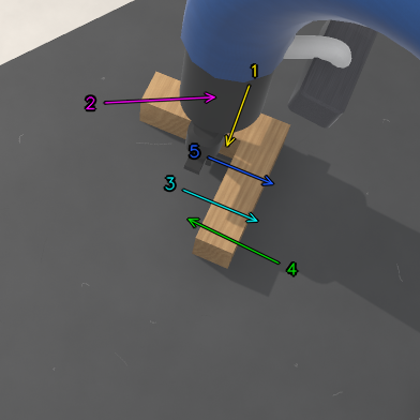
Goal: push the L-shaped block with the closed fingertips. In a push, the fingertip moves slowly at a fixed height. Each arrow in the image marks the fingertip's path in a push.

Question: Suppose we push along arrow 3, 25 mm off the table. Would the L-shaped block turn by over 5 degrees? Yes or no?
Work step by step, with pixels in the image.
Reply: The push goes from (183, 189) to (256, 220).
In the image, it goes mostly right.
The center of mass is at (222, 157). Projected to the push's height, it's at (223, 152).
The push's line passes below the center of mass.
Pushing right, below the center of mass, turns it counterclockwise.
Answer: Yes
